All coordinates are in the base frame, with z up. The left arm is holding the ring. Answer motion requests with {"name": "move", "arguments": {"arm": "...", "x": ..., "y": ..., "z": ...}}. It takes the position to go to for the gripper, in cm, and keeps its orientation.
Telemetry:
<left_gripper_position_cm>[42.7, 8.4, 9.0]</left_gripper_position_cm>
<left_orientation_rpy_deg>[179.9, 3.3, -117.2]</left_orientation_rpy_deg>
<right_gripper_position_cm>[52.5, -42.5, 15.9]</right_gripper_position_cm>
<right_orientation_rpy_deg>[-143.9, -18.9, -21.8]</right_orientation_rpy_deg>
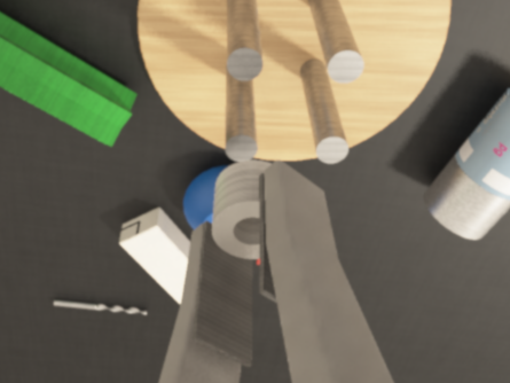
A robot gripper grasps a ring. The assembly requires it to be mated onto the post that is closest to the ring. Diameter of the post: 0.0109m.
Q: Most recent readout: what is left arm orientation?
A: [179.9, 3.3, -117.2]
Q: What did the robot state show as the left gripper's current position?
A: [42.7, 8.4, 9.0]
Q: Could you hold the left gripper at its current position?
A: {"name": "move", "arguments": {"arm": "left", "x": 42.7, "y": 8.4, "z": 9.0}}
